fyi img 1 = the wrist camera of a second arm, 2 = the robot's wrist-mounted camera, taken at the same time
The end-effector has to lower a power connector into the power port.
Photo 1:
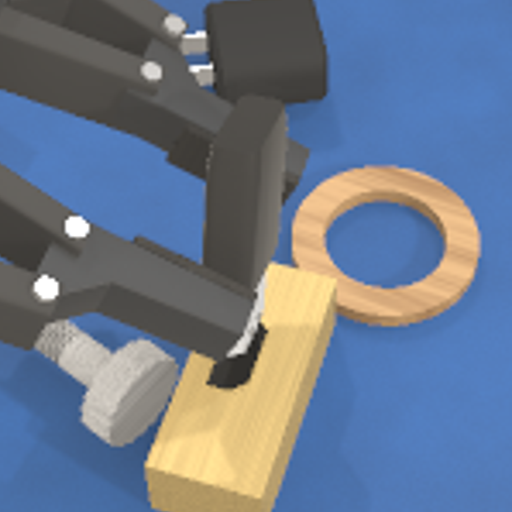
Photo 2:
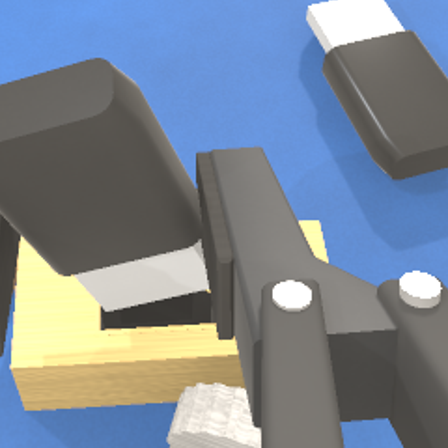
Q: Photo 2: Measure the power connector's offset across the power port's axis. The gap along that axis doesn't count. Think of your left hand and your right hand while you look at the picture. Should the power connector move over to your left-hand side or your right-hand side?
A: It should move over to the left-hand side.
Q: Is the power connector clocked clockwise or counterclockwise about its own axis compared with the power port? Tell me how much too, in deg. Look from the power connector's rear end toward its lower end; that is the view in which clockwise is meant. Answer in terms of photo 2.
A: counterclockwise, 1°
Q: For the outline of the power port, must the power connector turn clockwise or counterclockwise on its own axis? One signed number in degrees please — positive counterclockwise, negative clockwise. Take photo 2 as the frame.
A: -1
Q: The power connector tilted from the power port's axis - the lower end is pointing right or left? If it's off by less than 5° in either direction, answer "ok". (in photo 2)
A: right
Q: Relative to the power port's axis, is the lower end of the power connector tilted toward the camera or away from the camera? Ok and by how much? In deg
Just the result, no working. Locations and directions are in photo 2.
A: away, 2°
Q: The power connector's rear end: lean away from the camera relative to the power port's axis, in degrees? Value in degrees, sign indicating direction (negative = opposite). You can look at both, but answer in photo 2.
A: -2
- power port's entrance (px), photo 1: (239, 351)
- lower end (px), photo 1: (236, 329)
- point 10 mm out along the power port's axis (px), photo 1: (238, 327)
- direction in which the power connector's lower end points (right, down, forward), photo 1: [-0.06, 0.83, 0.55]
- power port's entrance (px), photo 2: (156, 303)
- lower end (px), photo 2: (160, 277)
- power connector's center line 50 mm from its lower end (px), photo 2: (41, 115)
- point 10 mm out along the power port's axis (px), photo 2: (155, 276)
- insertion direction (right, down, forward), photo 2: [0.02, 0.70, 0.71]
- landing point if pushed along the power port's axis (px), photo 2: (160, 304)
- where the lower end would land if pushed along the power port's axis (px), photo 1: (237, 354)
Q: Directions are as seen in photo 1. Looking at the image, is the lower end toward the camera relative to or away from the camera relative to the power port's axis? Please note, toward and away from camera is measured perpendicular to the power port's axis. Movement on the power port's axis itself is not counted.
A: toward
